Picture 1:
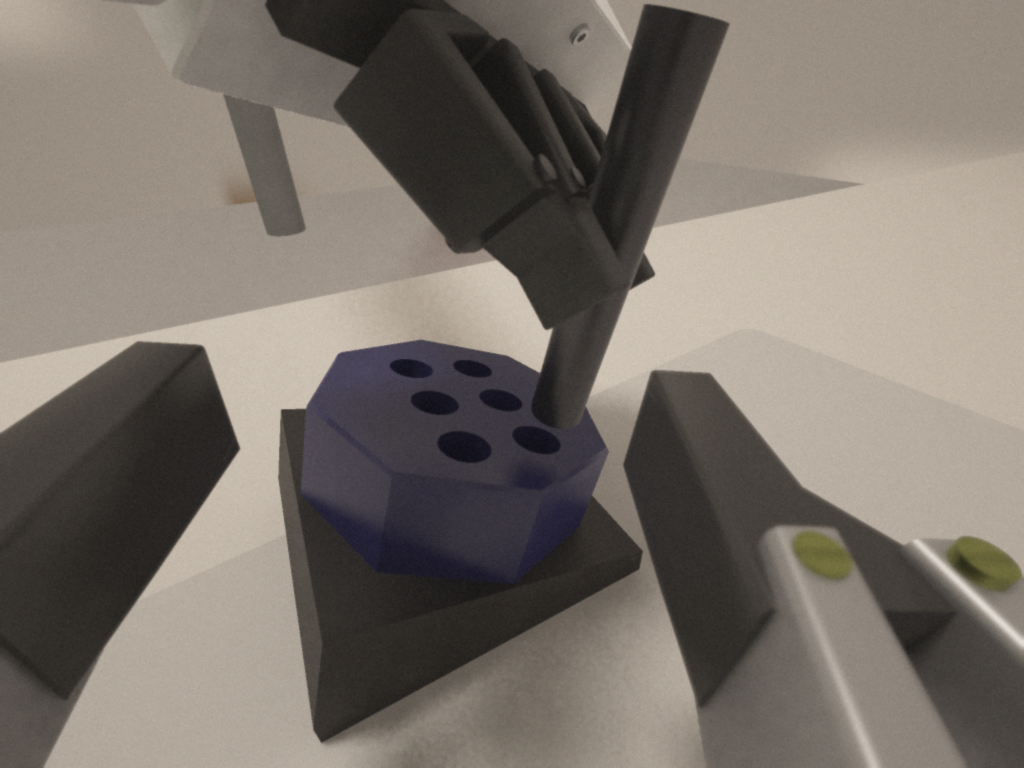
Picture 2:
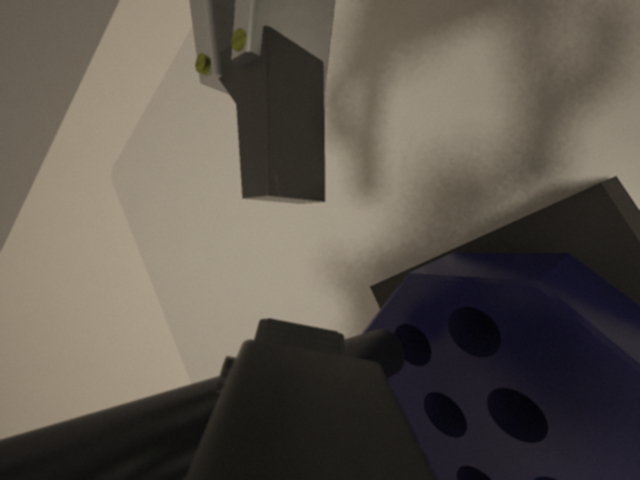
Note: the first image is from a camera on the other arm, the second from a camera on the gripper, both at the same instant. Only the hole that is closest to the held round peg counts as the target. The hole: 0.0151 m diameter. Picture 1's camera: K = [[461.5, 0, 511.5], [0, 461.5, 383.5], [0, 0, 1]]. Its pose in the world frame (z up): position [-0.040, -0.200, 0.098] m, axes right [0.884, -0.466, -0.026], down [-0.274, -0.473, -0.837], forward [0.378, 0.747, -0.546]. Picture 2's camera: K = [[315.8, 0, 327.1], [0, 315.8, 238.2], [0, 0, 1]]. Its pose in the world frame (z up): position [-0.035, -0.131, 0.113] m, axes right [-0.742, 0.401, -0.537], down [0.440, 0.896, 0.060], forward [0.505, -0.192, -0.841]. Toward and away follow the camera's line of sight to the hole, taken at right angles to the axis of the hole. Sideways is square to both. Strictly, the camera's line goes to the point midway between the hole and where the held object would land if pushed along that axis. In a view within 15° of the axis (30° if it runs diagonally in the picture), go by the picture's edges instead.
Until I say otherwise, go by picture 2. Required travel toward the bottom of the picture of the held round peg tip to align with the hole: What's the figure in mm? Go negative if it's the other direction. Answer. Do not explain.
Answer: 3.0
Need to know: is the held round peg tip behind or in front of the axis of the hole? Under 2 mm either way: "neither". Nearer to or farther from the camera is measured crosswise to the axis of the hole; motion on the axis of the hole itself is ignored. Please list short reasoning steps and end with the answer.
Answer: Picture 2: tip at (384, 352), hole at (411, 344)
Picture 1: tip at (555, 411), hole at (536, 439)
Let g be the gap along the axis, d the offset away from picture 2's camera, and s the offset downward in picture 2
s ≈ -3.0 mm
In picture 2 it looks 8.4 mm out along the axis: 0.69 g + 0.72 d + 0.01 s = 8.4
In picture 1 it looks 2.9 mm across the axis (right is positive): 0.56 d - 0.83 s = 2.9
Solving: g = 11.5 mm, d = 0.7 mm
Final answer: neither
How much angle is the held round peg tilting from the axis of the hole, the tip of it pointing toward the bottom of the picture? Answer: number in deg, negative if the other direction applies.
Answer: 7
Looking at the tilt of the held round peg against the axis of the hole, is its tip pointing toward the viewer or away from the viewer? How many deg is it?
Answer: Away, 11°
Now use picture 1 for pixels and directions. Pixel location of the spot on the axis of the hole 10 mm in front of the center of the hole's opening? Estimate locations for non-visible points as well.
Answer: (545, 410)
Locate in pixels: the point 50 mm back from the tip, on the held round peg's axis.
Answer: (610, 243)
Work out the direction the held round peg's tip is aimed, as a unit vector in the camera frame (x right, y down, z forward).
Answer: [-0.18, 0.77, 0.61]
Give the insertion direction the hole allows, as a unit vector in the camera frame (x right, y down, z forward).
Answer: [-0.24, 0.88, 0.41]
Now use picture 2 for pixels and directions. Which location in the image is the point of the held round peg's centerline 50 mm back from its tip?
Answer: (248, 405)
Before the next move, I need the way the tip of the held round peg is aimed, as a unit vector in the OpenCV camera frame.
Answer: [0.70, 0.03, 0.71]
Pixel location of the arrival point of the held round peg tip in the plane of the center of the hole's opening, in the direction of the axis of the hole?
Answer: (404, 338)
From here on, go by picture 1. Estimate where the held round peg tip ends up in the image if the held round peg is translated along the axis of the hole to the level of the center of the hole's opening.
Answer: (545, 444)
